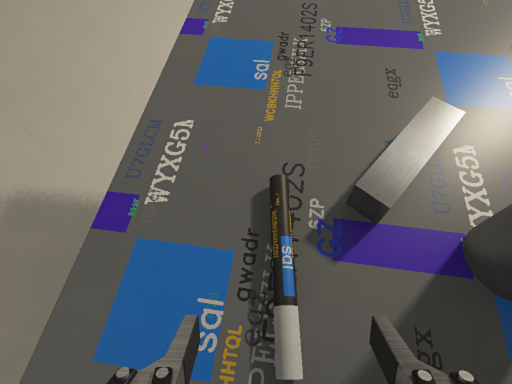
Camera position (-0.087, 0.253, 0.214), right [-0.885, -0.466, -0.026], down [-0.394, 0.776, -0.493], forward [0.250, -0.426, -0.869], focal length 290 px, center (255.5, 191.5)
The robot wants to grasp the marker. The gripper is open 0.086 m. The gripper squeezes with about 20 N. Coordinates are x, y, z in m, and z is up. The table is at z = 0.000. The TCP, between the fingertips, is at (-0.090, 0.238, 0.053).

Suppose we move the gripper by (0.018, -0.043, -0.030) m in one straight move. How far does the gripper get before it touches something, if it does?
All the way
